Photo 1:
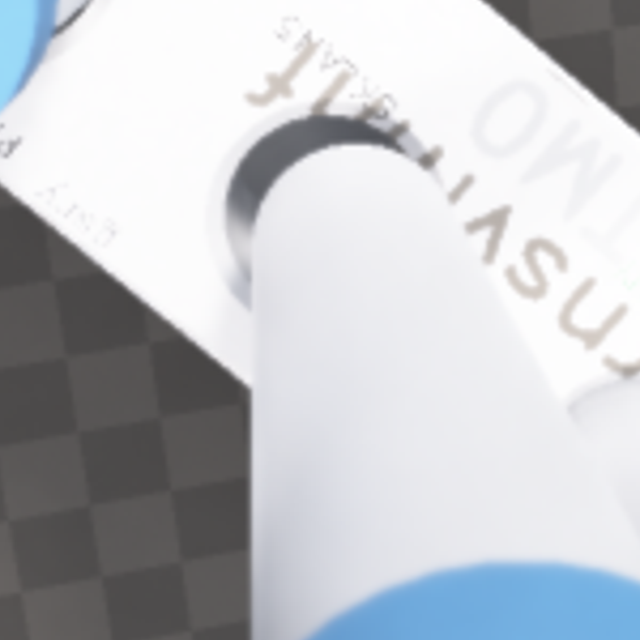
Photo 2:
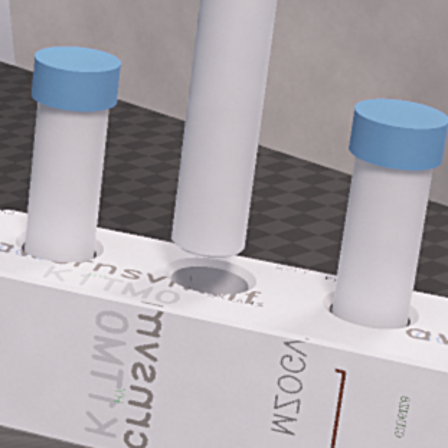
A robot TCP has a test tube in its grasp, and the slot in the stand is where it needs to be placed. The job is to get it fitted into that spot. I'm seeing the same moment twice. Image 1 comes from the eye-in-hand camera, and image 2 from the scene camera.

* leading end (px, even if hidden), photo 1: (354, 243)
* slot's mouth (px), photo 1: (327, 220)
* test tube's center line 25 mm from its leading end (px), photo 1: (378, 334)
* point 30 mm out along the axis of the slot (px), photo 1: (347, 318)
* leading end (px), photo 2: (207, 245)
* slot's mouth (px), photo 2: (210, 275)
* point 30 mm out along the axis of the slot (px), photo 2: (224, 164)
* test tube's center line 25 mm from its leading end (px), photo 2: (219, 151)
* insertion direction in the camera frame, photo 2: [-0.06, 0.95, 0.31]
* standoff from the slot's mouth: 8.6 mm
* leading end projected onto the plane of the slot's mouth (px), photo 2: (203, 276)
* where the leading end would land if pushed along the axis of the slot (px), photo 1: (348, 219)
